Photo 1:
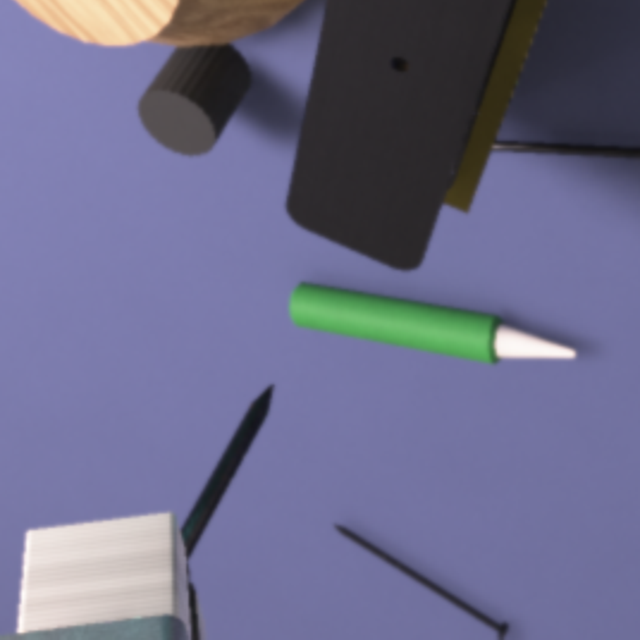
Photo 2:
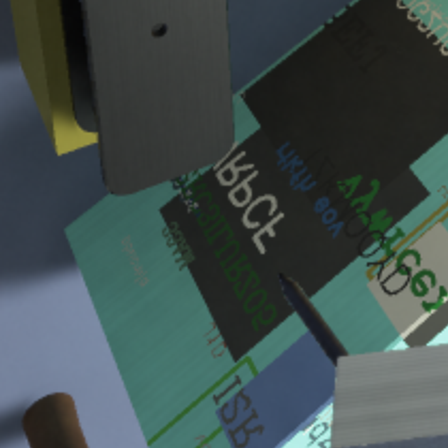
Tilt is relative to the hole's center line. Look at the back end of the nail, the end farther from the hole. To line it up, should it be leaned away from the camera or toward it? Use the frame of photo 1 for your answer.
Toward it
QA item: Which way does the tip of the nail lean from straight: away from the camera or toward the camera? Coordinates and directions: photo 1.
The tip leans 2.6° toward the camera.
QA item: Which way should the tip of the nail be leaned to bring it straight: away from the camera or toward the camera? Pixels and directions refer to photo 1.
The tip should be leaned 2.6° away from the camera.
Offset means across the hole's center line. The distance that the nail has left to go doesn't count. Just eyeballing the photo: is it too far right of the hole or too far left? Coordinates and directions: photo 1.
It's too far right.
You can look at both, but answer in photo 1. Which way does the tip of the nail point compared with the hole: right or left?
Right
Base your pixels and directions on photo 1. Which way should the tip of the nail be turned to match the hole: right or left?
Left
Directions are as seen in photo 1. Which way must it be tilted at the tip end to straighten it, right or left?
left
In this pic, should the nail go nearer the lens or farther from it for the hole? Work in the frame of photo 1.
Farther
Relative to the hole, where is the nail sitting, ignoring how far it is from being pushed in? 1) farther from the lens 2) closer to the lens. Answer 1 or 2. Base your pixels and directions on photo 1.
2
